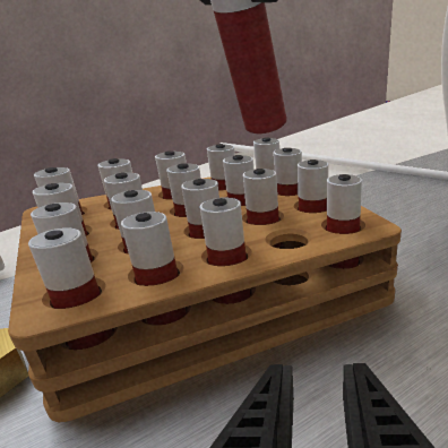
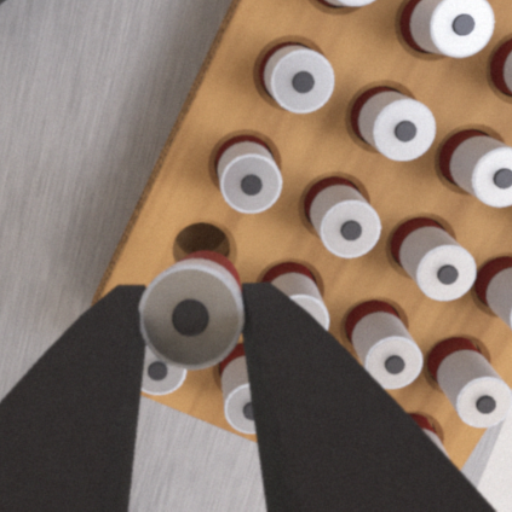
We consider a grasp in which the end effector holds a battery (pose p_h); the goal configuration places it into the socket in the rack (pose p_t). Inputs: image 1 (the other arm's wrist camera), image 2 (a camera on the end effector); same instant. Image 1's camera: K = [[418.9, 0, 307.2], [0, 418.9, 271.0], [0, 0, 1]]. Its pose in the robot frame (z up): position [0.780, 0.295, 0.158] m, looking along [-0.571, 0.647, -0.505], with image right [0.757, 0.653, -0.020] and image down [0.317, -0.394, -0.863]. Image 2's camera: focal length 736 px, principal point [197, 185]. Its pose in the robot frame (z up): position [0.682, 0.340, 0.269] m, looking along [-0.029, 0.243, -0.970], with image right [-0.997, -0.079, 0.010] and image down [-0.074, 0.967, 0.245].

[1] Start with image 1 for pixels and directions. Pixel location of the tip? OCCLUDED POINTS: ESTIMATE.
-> [266, 123]
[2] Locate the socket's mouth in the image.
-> [288, 238]
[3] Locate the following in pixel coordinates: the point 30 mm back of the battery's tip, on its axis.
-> [243, 24]
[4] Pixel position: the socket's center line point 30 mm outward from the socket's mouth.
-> [285, 164]
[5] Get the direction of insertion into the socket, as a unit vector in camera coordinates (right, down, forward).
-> [0.02, 0.86, 0.51]
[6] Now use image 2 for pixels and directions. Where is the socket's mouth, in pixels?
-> [201, 252]
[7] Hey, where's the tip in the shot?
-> [205, 285]
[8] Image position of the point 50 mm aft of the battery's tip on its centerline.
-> [190, 317]
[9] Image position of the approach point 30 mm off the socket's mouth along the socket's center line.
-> [203, 296]
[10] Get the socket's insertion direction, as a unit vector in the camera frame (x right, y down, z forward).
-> [-0.01, -0.24, 0.97]
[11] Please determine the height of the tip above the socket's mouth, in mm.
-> 46 mm
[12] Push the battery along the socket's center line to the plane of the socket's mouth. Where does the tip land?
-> [201, 220]
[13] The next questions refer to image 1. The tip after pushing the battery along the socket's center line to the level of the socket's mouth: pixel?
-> [274, 246]
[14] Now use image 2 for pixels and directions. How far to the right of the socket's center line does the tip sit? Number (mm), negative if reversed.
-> 0
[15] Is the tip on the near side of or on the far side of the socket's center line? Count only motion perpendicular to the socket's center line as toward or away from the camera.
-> Near side
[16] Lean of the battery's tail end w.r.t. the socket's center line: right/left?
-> Left
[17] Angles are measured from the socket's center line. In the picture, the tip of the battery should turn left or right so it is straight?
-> left
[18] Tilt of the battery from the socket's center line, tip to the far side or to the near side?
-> Far side
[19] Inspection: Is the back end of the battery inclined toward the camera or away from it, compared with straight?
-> The back end is inclined 17° toward the camera.
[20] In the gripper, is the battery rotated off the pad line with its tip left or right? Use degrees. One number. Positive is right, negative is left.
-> 3
